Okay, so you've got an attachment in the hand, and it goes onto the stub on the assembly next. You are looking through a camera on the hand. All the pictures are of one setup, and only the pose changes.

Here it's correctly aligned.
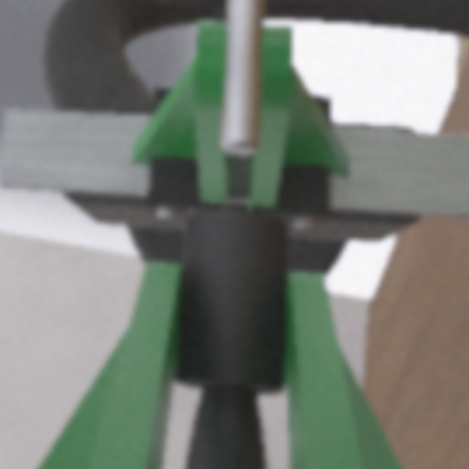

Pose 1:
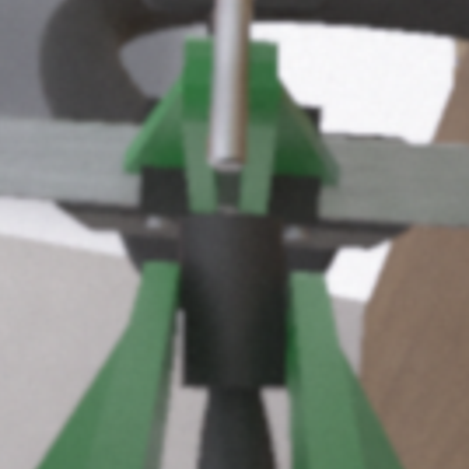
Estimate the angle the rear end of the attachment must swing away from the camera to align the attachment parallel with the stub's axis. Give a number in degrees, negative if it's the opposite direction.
-3.5
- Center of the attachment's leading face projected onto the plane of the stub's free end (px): (233, 164)

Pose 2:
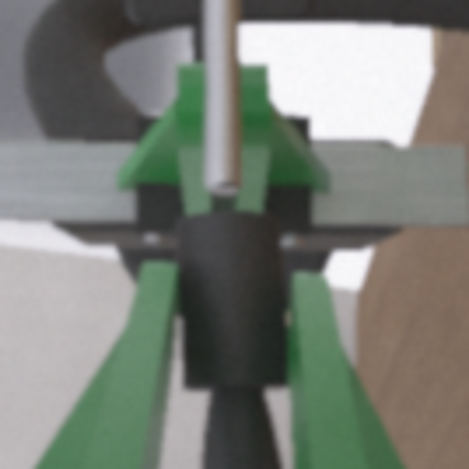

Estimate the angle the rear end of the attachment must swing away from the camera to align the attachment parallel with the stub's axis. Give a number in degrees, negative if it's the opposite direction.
-1.5
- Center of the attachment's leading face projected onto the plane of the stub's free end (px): (226, 177)

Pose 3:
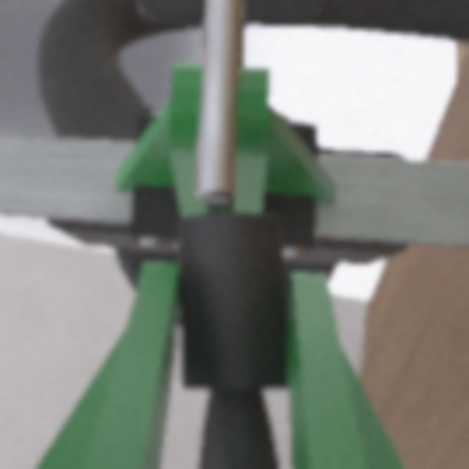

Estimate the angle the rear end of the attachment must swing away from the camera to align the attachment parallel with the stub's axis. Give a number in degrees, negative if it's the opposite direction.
-3.9
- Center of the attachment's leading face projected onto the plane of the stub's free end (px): (230, 202)
